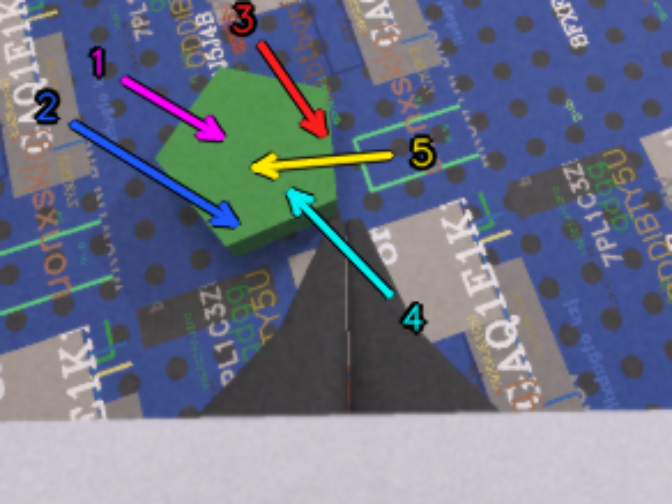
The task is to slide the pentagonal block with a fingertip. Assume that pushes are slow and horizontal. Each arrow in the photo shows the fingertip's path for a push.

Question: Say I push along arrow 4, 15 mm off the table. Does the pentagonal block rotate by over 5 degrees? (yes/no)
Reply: no
